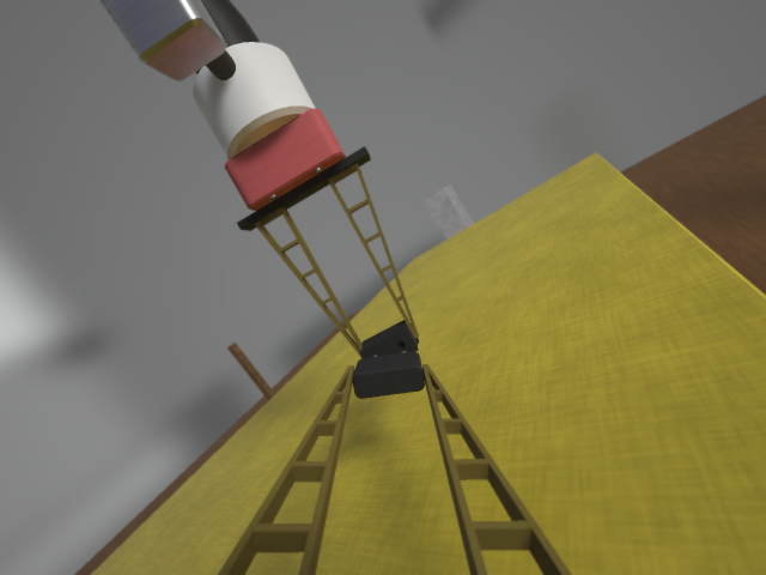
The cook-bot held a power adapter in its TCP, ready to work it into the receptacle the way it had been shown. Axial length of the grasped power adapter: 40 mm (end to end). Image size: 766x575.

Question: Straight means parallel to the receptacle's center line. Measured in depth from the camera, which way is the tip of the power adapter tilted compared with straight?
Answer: Toward the camera

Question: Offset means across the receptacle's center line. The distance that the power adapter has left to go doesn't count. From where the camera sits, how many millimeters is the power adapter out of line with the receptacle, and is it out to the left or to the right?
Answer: 1.3 mm, to the right

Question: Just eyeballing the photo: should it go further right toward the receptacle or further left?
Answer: It should go further left.

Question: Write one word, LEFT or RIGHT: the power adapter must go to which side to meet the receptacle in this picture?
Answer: LEFT

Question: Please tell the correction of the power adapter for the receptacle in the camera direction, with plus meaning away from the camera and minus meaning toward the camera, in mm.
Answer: -1.7 mm

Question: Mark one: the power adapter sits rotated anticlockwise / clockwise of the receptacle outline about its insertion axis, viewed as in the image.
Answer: clockwise

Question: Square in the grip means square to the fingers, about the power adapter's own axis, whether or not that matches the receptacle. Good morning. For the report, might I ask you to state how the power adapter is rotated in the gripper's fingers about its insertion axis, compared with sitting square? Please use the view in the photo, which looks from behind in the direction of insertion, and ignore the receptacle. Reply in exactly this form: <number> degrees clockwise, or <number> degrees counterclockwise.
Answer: 8 degrees counterclockwise

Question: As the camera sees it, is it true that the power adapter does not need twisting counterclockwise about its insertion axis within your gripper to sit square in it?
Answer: Yes
